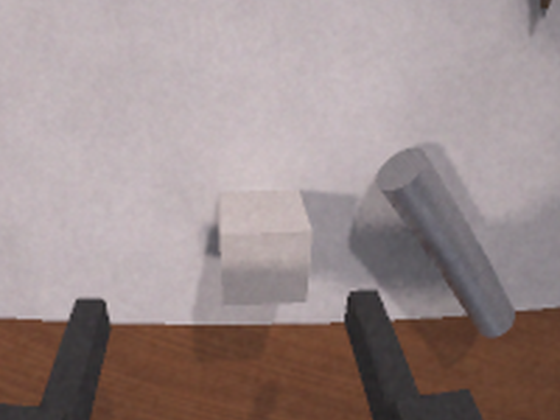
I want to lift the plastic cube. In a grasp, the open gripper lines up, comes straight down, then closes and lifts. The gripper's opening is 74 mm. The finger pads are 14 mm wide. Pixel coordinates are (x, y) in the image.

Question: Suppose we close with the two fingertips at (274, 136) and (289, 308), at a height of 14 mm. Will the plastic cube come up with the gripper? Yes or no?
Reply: Yes
